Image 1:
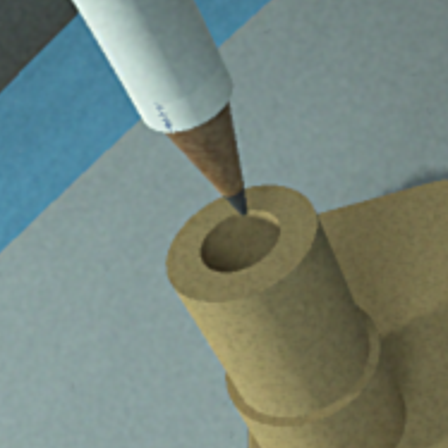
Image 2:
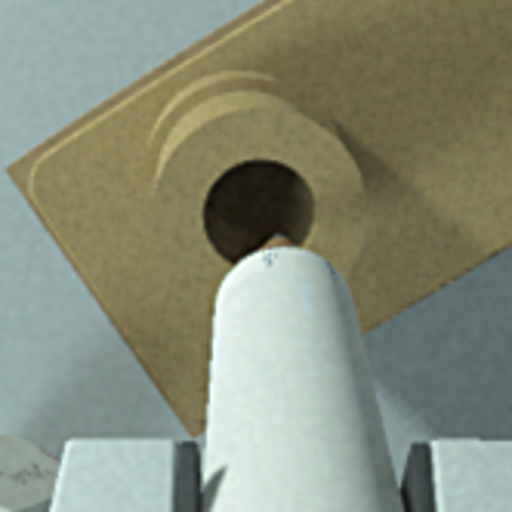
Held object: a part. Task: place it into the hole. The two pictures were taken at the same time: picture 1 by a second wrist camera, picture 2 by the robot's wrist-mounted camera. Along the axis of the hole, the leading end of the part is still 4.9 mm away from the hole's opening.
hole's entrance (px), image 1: (239, 240)
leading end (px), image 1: (244, 212)
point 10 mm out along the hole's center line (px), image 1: (215, 196)
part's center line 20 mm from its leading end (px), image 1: (199, 121)
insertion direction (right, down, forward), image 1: [0.50, 0.59, 0.63]
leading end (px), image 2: (278, 239)
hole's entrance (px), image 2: (260, 215)
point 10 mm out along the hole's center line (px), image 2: (266, 230)
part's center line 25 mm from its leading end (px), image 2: (285, 314)
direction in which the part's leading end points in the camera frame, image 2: [0.00, -0.48, 0.88]
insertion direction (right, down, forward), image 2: [-0.05, -0.38, 0.92]
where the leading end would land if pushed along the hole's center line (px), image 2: (275, 232)
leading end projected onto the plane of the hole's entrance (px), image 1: (255, 234)

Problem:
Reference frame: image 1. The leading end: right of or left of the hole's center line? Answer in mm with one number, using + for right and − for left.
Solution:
2.7

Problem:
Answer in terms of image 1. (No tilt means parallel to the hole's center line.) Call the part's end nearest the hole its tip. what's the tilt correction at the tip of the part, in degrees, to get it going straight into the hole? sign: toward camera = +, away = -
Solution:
+6.5°

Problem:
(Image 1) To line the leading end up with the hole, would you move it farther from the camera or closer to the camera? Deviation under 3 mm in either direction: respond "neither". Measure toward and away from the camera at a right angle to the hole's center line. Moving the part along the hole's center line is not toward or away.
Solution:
neither
